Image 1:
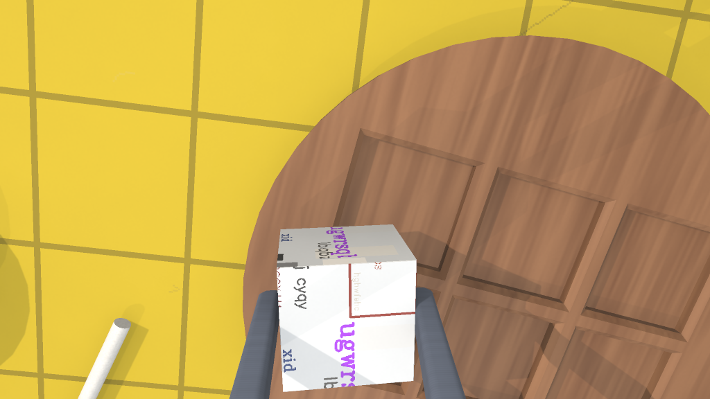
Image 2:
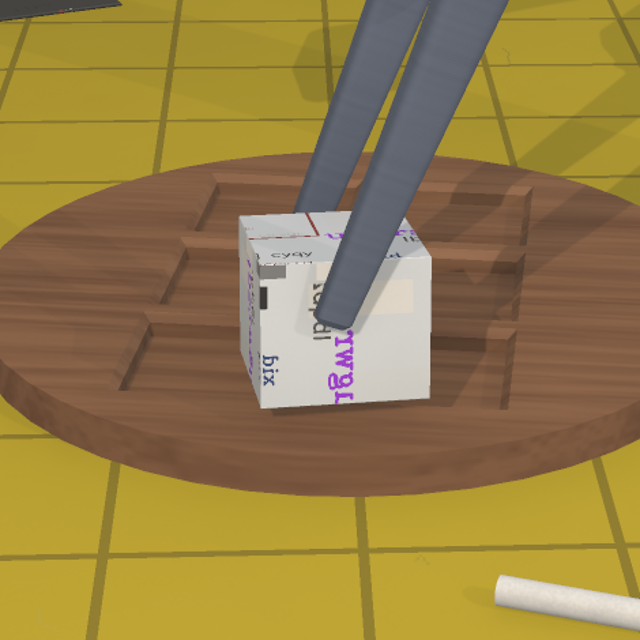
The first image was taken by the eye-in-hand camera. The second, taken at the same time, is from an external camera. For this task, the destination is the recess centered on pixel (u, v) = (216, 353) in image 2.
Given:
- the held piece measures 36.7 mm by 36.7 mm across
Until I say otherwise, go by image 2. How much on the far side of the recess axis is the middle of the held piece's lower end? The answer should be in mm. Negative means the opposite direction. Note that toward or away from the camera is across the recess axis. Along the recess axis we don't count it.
-19.2
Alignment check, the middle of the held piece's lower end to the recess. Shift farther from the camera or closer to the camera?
Farther
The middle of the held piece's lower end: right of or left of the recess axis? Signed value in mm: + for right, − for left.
26.2
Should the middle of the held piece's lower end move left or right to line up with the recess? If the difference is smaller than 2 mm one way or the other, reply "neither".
Left
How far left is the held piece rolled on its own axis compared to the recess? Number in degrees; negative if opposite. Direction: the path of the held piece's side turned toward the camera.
-16
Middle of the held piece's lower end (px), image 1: (338, 278)
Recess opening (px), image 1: (404, 207)
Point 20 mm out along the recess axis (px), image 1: (413, 224)
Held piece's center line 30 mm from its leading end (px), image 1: (347, 323)
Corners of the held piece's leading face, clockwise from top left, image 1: (280, 229), (392, 224), (391, 324), (285, 331)
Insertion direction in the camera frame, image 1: [-0.03, -0.23, 0.97]
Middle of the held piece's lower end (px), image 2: (332, 374)
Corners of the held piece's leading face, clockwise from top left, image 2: (240, 350), (398, 341), (429, 398), (261, 409)
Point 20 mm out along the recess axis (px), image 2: (214, 273)
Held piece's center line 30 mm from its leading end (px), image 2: (332, 245)
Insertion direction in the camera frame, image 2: [-0.01, 0.94, 0.35]
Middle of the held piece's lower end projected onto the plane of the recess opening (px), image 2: (332, 388)
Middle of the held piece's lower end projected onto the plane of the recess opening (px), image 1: (338, 274)
